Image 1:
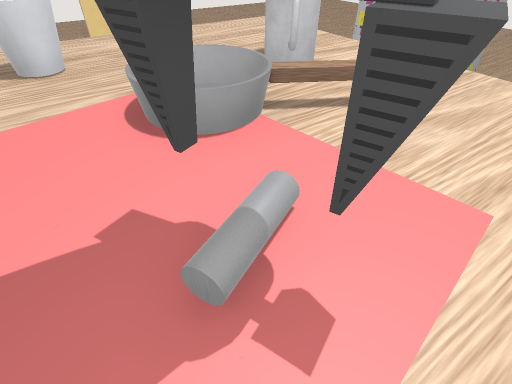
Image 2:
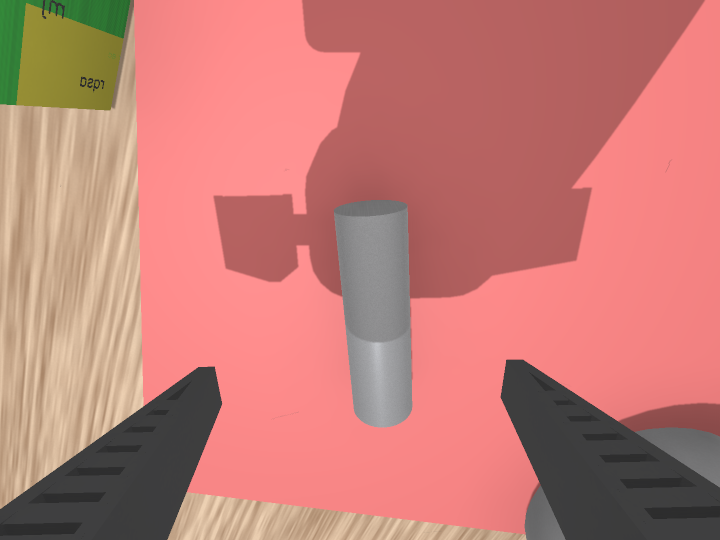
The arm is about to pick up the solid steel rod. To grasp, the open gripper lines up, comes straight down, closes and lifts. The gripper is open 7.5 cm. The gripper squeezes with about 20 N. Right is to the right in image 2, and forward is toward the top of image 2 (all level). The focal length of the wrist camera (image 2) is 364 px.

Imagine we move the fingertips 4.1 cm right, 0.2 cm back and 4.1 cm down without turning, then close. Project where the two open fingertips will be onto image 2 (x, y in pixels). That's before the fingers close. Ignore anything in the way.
(369, 316) and (570, 311)

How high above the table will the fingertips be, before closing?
1.6 cm

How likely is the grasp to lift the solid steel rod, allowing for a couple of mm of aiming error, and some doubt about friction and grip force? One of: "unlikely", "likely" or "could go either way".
unlikely

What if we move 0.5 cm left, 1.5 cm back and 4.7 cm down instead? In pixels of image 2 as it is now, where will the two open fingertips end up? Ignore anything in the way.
(252, 337) and (441, 332)

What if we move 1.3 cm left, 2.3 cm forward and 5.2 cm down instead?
(224, 241) and (426, 237)
